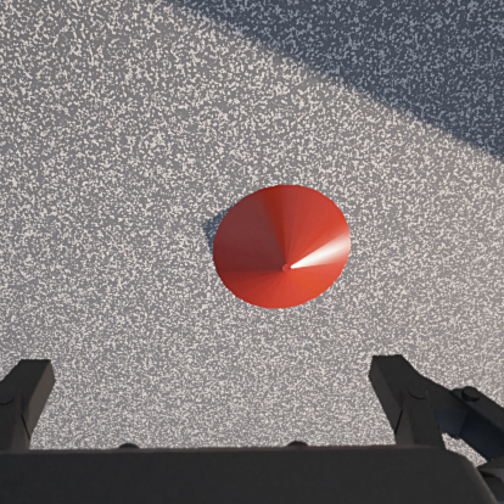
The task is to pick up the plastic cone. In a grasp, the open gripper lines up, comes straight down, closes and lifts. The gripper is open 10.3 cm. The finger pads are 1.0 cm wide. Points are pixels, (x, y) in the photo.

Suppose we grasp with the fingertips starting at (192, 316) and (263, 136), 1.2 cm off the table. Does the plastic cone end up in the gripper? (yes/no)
no
